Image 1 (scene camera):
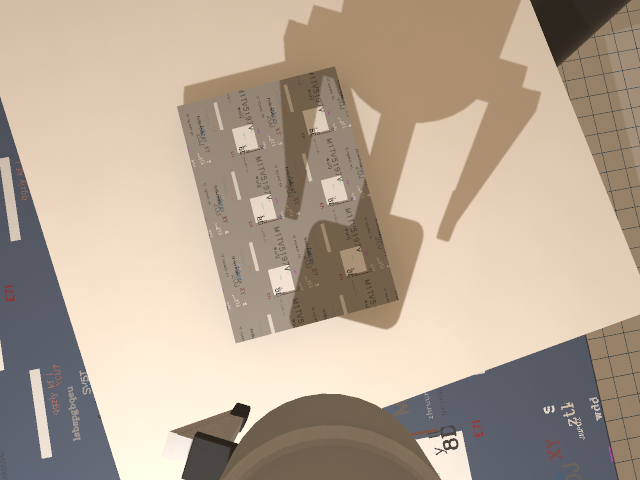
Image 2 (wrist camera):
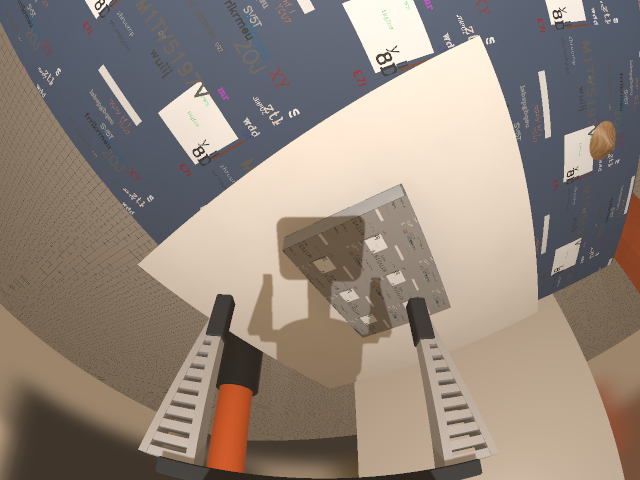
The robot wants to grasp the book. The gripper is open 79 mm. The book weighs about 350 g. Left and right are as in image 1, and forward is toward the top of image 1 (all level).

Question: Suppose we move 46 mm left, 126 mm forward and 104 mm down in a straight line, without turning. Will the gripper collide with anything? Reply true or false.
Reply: false
